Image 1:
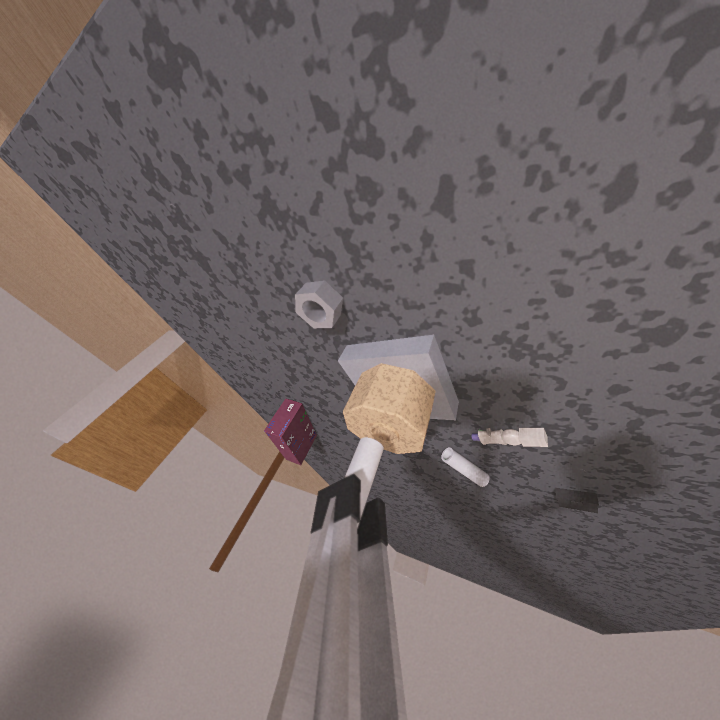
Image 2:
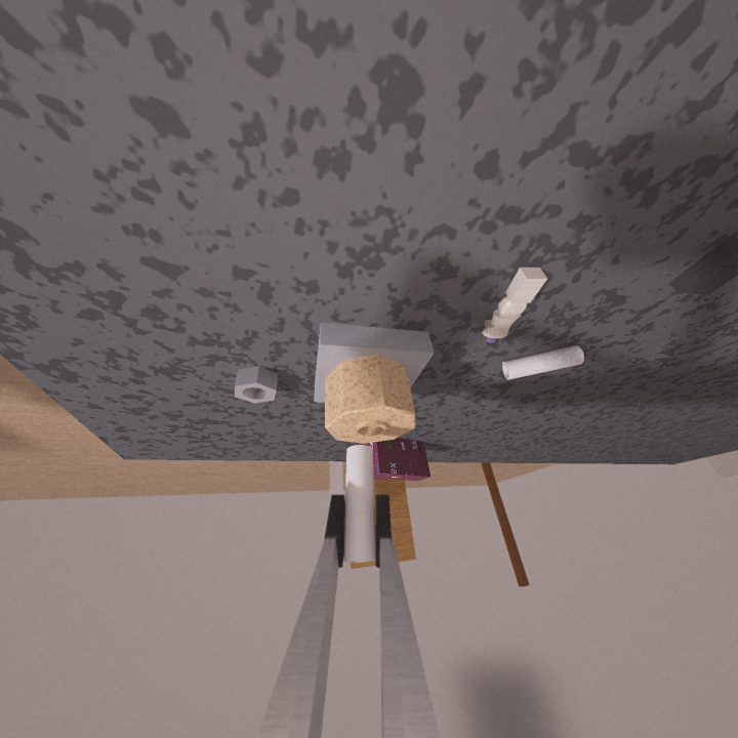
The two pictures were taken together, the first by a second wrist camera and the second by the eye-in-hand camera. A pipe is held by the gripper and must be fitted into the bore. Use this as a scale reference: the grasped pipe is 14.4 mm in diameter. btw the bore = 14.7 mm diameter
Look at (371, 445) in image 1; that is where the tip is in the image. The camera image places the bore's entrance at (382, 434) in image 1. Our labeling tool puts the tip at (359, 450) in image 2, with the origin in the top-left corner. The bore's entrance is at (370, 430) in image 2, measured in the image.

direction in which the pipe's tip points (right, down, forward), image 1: [0.34, -0.66, 0.67]
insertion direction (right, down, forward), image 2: [-0.10, -0.84, 0.54]
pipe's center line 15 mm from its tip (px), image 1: (362, 469)
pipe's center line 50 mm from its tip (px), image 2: (360, 559)
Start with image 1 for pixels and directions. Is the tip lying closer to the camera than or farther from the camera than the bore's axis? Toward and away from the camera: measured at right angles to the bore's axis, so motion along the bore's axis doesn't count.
closer
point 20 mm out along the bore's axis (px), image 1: (371, 465)
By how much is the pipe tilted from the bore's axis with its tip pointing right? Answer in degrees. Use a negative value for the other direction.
-0.2
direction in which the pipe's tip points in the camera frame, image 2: [-0.04, -0.80, 0.60]
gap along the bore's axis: 11.2 mm
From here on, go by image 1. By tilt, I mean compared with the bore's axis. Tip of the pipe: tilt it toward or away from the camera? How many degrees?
Toward, 5.2°
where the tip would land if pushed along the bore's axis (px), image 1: (377, 428)
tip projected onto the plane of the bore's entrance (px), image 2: (358, 430)
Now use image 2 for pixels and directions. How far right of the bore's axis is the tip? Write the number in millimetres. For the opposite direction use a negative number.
-6.8
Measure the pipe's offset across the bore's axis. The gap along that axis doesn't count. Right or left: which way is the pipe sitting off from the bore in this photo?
left
